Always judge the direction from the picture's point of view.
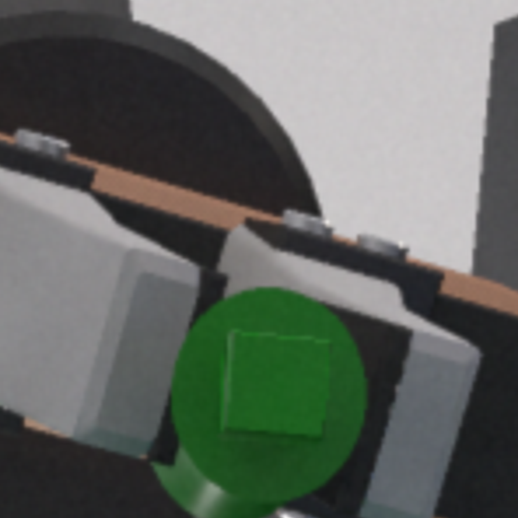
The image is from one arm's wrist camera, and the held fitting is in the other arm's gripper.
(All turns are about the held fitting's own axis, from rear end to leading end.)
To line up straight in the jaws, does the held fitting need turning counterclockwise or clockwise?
clockwise
